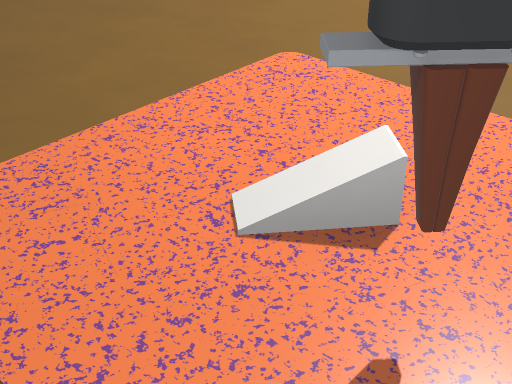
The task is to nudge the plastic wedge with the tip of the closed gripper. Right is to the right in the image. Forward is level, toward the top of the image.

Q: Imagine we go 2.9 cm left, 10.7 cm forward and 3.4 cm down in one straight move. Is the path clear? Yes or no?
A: No
